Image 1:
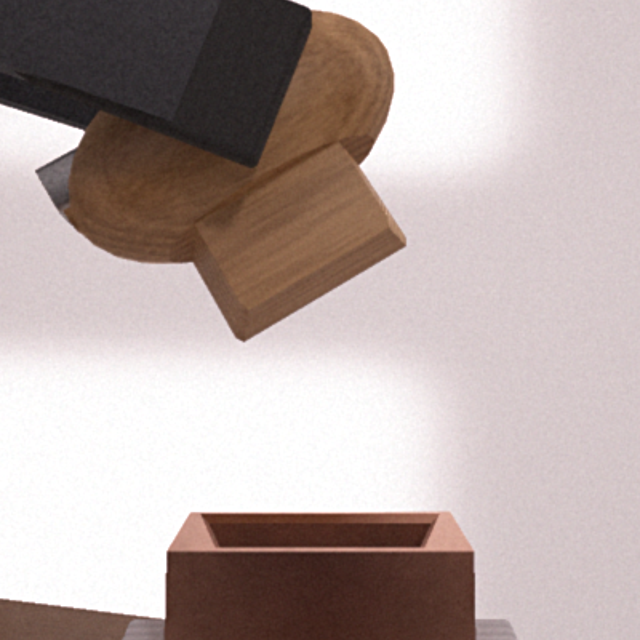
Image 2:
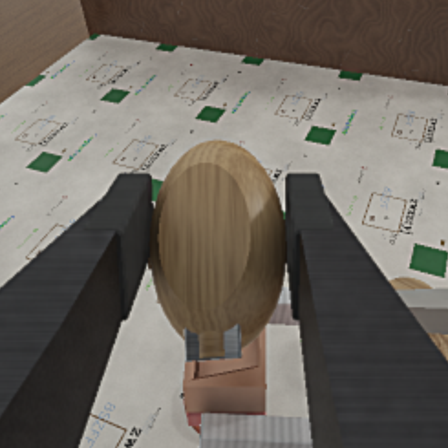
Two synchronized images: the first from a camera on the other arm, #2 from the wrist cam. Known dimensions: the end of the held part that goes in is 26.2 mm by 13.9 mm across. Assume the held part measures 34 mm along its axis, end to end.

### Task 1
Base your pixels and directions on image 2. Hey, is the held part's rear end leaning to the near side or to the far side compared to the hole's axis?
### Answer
Near side

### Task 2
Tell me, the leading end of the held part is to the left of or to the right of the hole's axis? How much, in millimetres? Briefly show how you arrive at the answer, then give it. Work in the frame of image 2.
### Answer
Leading end at (243, 254), hole at (227, 326)
Gap along the axis ≈ 31.5 mm
Pushed straight in, it lands at (245, 325)
Its miss has a component of 17.8 px right
Scale that way ≈ 3.4 px/mm
Offset = 17.8 / 3.4 = 5.2 mm
Final answer: Right, 5.2 mm

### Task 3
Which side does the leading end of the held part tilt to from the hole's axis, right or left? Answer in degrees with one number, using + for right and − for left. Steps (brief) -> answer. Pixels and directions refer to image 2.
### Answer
Leading end at (243, 254)
30 mm back along its center line: (209, 235)
If it were straight, that would be at (242, 169)
The difference has a component of 34.9 px left
At about 4.49 px/mm, that's 34.9 / 4.49 = 7.8 mm
Its rear end leans asin(7.8 / 30) = 15° that way, so its leading end points right
Final answer: 15
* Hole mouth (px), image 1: (320, 529)
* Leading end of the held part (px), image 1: (323, 281)
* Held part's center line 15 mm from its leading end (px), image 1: (264, 185)
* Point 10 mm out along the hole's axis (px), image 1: (320, 449)
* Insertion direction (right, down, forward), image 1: [0.00, 0.99, -0.10]
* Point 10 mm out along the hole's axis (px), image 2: (226, 305)
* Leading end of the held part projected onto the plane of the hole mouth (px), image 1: (323, 539)
